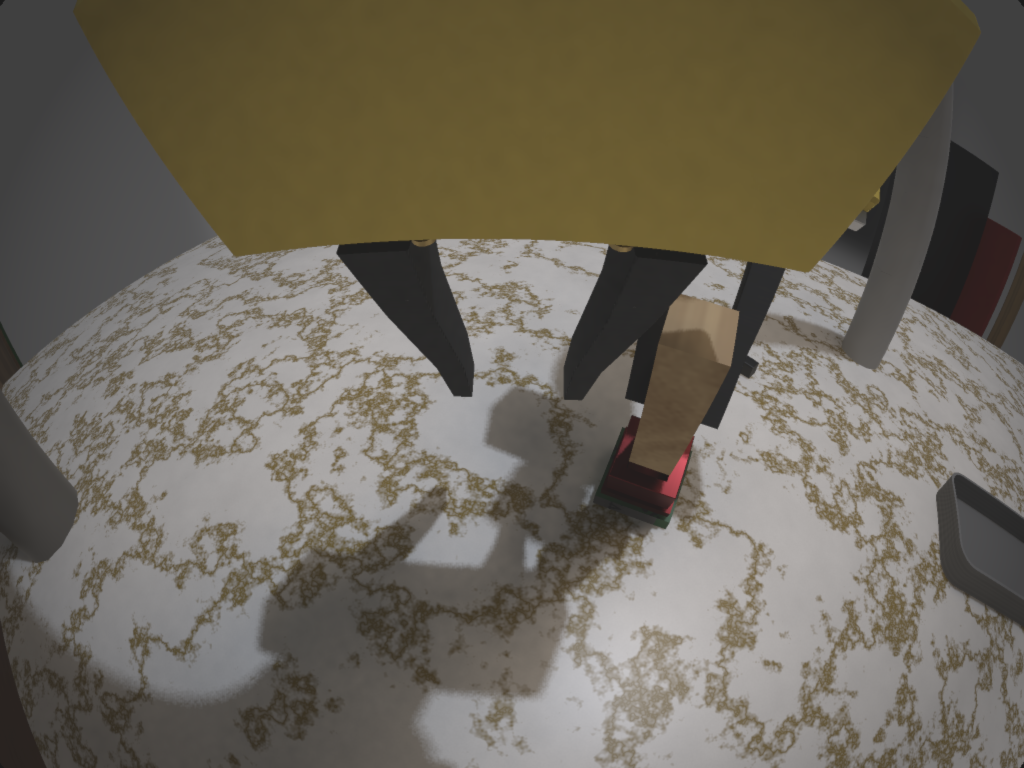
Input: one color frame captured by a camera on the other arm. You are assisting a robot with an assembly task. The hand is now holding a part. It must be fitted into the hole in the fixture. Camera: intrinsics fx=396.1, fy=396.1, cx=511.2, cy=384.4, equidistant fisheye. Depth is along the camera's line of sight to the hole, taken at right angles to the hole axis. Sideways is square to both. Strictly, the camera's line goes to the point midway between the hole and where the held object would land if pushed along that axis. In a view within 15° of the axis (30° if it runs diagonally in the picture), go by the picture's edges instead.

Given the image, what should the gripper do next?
It's lined up and straight, so push it straight in.

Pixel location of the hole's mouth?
(653, 455)

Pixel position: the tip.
(656, 449)

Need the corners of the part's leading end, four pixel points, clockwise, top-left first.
(642, 423), (681, 437), (669, 475), (628, 461)

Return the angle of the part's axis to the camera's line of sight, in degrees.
23.5

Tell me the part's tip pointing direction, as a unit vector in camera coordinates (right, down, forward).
[0.17, 0.51, 0.84]

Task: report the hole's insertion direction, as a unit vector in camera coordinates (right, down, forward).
[0.17, 0.51, 0.84]

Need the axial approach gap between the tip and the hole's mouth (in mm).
7.5

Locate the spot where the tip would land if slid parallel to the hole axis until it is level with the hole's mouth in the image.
(653, 454)
